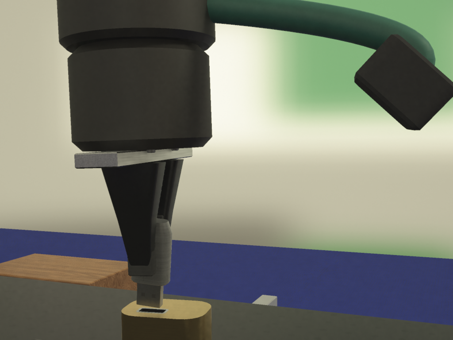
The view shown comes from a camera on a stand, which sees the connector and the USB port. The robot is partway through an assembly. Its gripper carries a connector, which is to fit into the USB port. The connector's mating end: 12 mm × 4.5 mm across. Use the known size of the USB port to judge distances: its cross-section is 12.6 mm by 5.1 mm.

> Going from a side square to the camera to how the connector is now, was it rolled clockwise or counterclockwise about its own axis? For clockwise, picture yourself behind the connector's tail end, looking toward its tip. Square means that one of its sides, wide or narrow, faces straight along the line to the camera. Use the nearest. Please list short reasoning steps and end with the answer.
Across its tip, its midline runs from (137, 302) to (161, 306)
Square to the camera, that would run from (137, 304) to (162, 304)
So it's rolled about 19° clockwise
=> Clockwise
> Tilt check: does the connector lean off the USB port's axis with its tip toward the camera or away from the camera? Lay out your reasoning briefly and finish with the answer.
If it were straight, the connector would be seen about 73° from end-on
It's seen about 67° from end-on
Its tail end leans 73 - 67 = 6° toward the camera, so its tip points away from the camera
=> Away
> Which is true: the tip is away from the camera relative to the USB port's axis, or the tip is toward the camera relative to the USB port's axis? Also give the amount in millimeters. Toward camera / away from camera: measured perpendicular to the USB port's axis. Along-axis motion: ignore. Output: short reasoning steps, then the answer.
Tip at (149, 304), USB port at (152, 310)
Gap along the axis ≈ 3.0 mm
Pushed straight in, it lands at (149, 310)
Its miss has a component of 0.1 px toward the camera
Scale that way ≈ 0.63 px/mm
Offset = 0.1 / 0.63 = 0.2 mm
=> 0.2 mm toward
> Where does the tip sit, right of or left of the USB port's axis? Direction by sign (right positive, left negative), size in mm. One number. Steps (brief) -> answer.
Tip at (149, 304), USB port at (152, 310)
Gap along the axis ≈ 3.0 mm
Pushed straight in, it lands at (149, 310)
Its miss has a component of 2.8 px left
Scale that way ≈ 2.08 px/mm
Offset = 2.8 / 2.08 = 1.3 mm
=> -1.3
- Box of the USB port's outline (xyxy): [138, 308, 166, 313]
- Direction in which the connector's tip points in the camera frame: [-0.06, 0.98, 0.16]
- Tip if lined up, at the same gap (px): (152, 304)
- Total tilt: 7°
